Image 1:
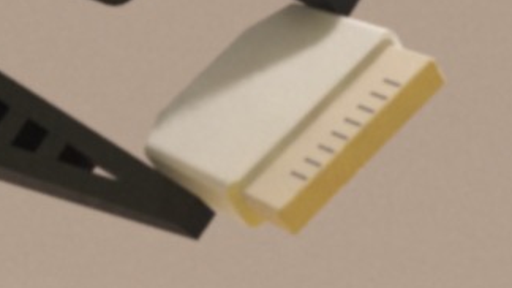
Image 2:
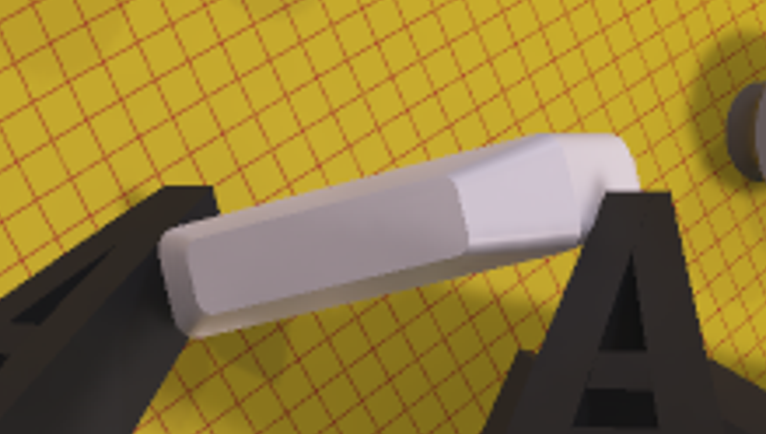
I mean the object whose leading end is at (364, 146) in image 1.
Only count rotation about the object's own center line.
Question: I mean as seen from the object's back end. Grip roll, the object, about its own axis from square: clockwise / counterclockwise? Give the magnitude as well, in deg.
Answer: 14° counterclockwise
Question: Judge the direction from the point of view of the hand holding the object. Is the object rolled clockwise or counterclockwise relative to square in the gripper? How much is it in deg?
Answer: 14° counterclockwise
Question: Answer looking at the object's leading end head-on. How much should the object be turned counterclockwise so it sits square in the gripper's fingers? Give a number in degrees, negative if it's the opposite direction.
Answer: 14
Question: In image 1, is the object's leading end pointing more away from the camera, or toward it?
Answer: toward
